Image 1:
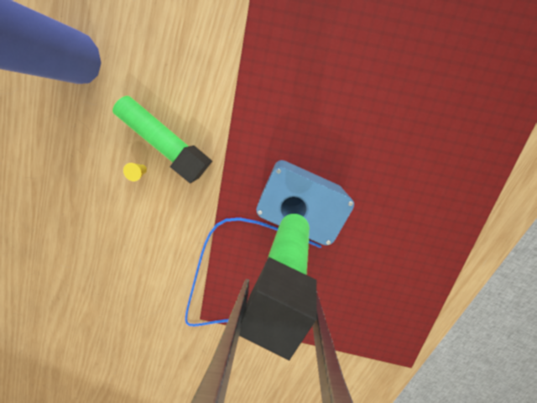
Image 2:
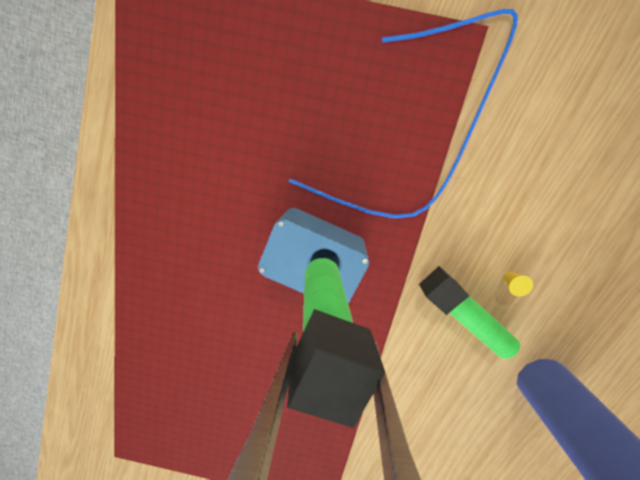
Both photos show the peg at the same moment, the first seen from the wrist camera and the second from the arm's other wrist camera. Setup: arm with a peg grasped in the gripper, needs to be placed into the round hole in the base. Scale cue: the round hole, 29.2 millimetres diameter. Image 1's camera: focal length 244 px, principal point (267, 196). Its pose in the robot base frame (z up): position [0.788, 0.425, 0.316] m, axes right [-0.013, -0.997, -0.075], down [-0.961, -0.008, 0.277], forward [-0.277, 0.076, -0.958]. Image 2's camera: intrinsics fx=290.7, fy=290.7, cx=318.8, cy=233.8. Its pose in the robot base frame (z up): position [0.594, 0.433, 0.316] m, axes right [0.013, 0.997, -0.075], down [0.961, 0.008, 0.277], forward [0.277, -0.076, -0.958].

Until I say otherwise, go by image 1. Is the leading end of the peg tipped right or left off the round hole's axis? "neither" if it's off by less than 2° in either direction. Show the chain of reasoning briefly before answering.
Leading end at (294, 227)
50 mm back along its center line: (288, 254)
If it were straight, that would be at (296, 253)
The difference has a component of 7.3 px left
At about 1.29 px/mm, that's 7.3 / 1.29 = 5.7 mm
Its back end leans asin(5.7 / 50) = 7° that way, so its leading end points right
Final answer: right
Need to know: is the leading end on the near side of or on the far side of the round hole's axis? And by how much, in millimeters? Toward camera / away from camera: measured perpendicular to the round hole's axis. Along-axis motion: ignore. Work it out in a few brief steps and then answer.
Image 1: leading end at (294, 227), round hole at (293, 209)
Image 2: leading end at (322, 274), round hole at (324, 263)
Let g be the gap along the axis, d the offset away from image 1's camera, and s the offset to the right in image 1
s ≈ -0.6 mm
In image 1 it looks 17.8 mm out along the axis: 0.33 g + 0.94 d = 17.8
In image 2 it looks 9.3 mm out along the axis: 0.38 g - 0.9 d + 0.22 s = 9.3
Solving: g = 38.0 mm, d = 5.6 mm
Final answer: far side, 5.6 mm
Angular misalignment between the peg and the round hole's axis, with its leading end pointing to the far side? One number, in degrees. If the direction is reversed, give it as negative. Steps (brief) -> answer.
If it were straight, the peg would be seen about 23° from end-on
It's seen about 24° from end-on
Its back end leans 24 - 23 = 1° to the far side, so its leading end points to the near side
Final answer: -1
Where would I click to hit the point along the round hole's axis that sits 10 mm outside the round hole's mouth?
(293, 212)
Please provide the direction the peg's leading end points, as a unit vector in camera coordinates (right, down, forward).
[0.19, -0.29, 0.94]
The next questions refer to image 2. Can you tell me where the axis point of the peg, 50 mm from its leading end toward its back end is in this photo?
(325, 304)
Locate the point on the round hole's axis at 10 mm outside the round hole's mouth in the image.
(324, 267)
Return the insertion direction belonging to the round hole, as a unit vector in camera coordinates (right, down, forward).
[0.08, -0.28, 0.96]
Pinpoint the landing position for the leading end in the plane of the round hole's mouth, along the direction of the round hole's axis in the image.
(324, 258)
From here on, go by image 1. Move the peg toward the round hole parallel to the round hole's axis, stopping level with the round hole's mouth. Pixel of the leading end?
(293, 214)
